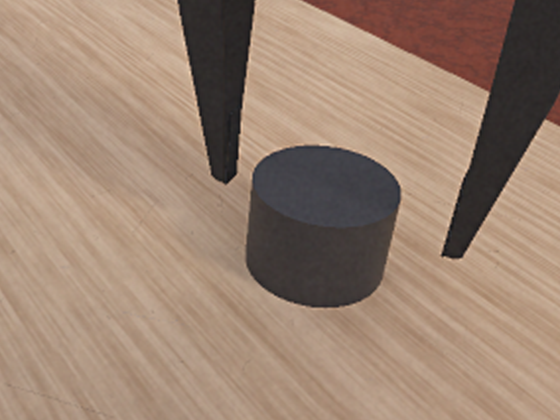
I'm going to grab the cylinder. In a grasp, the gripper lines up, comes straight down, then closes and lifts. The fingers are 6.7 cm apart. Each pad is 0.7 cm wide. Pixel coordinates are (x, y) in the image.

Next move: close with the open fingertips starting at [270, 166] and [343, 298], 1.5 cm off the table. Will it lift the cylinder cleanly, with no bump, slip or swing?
Yes
